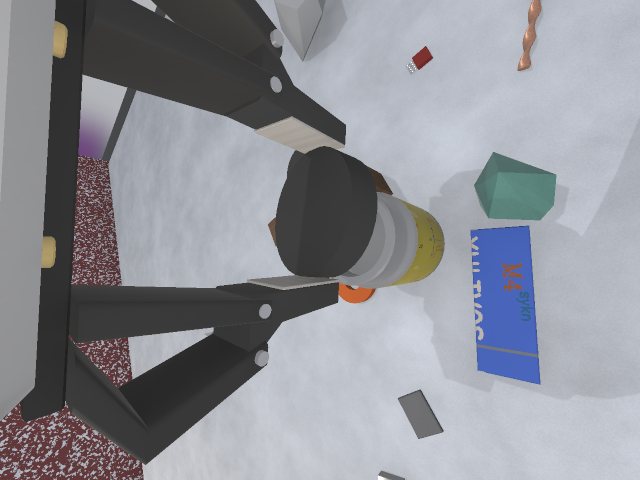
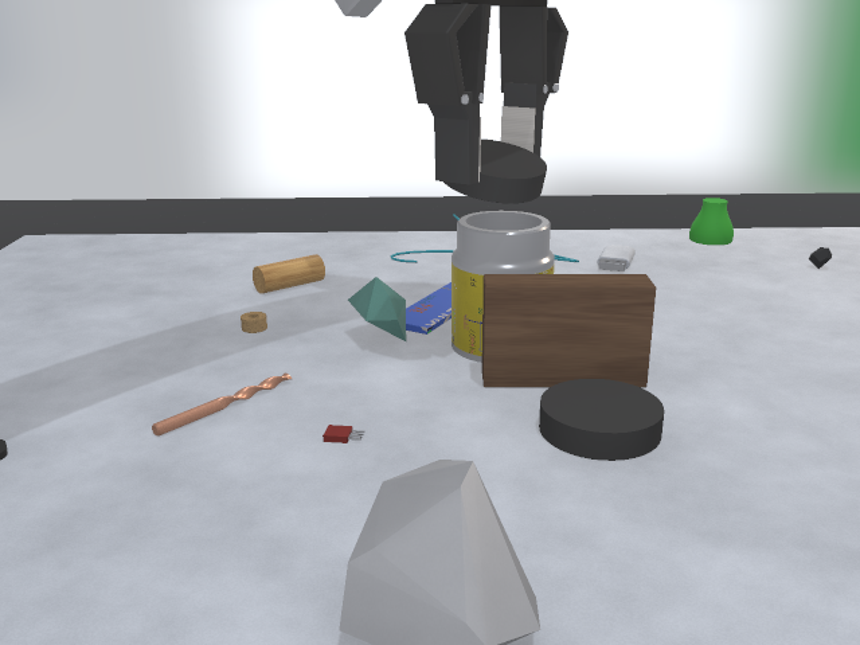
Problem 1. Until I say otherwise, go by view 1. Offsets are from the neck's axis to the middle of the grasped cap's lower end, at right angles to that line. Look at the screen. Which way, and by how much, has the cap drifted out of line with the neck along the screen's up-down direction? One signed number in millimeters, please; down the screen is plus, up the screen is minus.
-9.1 mm

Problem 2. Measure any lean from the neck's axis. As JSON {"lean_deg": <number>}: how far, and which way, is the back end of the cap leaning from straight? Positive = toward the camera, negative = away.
{"lean_deg": -13.6}

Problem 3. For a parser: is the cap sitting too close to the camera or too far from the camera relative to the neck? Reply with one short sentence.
It is too close to the camera.

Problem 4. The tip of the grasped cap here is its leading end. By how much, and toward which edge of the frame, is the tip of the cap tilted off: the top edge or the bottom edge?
1.8° toward the bottom edge
